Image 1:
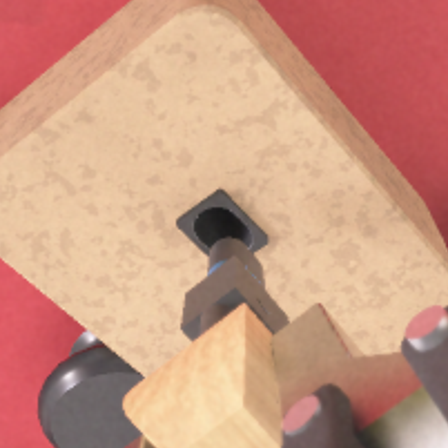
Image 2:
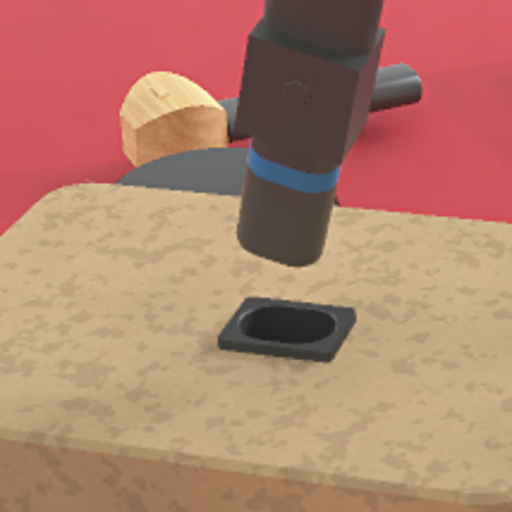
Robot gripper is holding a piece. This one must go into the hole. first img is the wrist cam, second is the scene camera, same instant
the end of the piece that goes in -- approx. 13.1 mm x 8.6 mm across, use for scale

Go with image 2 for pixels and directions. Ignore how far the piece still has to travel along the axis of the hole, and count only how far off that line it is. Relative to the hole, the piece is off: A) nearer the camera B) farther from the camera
A

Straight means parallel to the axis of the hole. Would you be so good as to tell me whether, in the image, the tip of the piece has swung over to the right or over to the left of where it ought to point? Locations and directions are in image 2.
It has swung 11° over to the left.

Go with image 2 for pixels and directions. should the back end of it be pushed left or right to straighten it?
left

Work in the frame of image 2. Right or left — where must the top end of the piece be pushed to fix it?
It must be pushed to the left.

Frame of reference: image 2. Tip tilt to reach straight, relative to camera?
13° toward the camera.
